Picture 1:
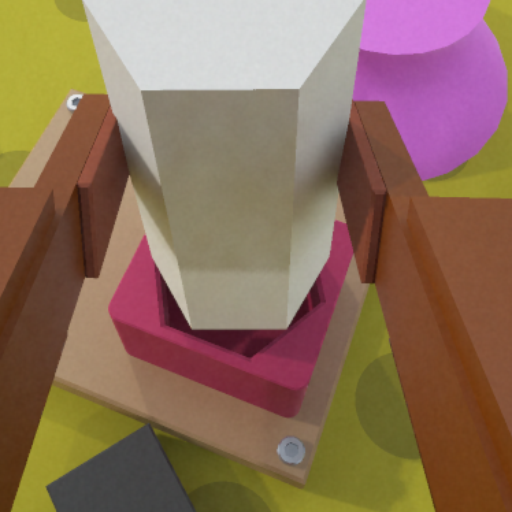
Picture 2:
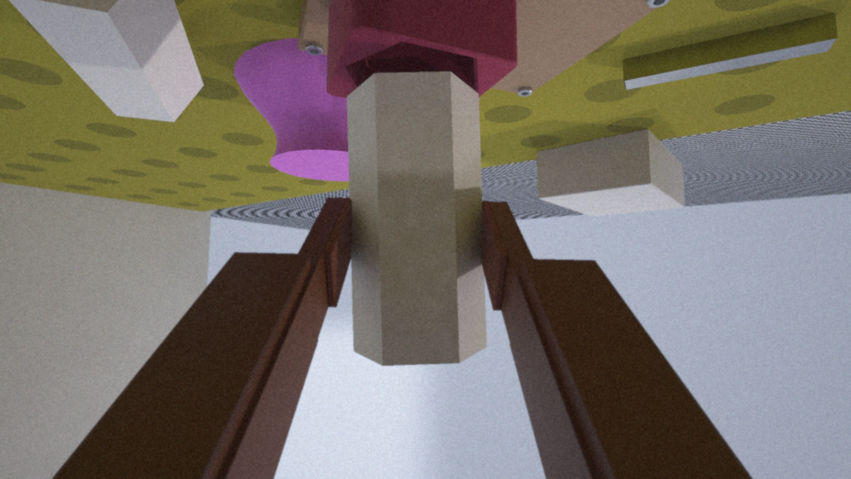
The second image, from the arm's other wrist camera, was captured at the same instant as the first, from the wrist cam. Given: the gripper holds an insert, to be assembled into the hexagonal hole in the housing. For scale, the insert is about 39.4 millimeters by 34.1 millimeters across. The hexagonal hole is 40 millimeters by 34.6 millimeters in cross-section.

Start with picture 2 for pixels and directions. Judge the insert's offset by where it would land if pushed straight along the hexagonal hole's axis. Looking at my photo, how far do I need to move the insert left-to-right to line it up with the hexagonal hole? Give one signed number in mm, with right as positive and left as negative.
+1 mm
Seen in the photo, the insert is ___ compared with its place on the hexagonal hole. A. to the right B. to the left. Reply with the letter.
B
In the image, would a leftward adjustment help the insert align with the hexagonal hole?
No
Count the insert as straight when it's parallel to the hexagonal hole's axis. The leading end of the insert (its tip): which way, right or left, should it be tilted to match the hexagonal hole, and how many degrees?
Right, 2°
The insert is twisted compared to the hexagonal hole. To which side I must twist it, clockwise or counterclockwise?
Clockwise
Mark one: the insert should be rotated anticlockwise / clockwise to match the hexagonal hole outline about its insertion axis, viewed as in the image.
clockwise
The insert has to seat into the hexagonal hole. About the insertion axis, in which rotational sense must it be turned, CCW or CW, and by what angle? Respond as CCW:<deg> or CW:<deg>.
CW:21
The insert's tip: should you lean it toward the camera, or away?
away
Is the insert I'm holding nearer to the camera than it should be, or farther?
It's farther than it should be.
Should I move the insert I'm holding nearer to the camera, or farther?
I should move it nearer.
